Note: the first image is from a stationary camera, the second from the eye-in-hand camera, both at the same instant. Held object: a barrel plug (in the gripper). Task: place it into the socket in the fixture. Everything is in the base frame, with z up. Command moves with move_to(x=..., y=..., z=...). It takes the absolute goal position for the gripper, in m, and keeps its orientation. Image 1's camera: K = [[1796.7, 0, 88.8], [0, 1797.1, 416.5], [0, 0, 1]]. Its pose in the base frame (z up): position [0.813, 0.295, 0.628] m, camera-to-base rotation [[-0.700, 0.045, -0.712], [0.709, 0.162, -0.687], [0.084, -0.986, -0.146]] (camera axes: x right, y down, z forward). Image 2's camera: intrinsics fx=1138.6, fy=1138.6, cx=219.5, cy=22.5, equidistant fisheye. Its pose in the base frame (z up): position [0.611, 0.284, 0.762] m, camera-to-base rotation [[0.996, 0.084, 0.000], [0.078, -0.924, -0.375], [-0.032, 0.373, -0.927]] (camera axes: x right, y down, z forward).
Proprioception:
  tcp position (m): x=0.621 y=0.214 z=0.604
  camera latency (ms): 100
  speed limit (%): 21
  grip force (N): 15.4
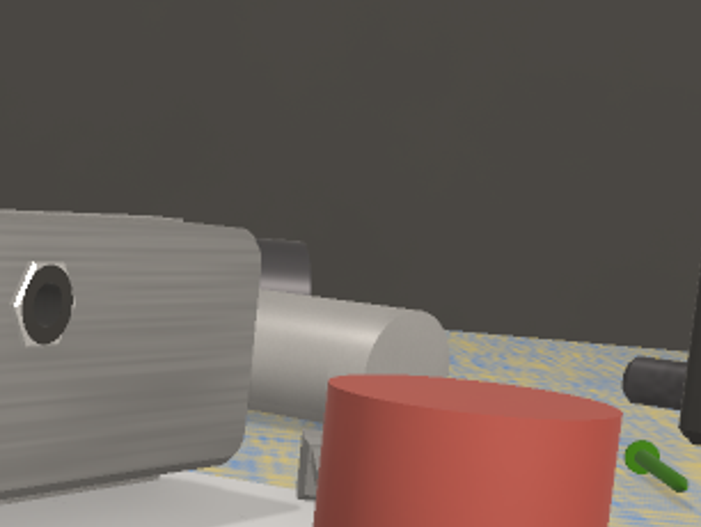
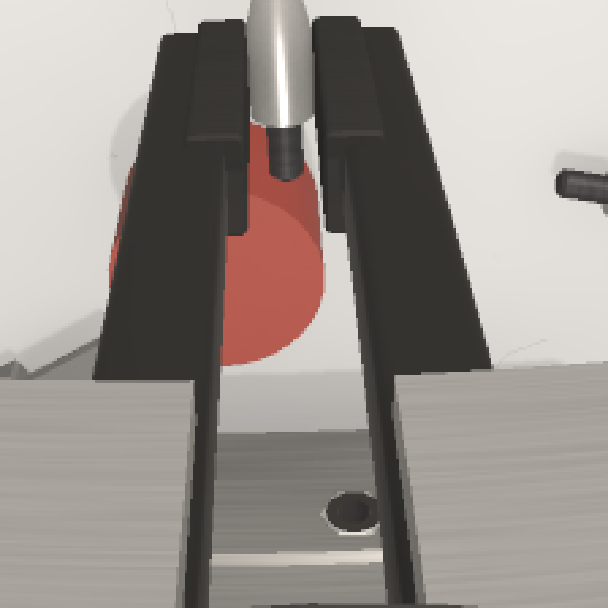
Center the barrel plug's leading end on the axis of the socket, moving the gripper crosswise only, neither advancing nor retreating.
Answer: move_to(x=0.633, y=0.215, z=0.604)
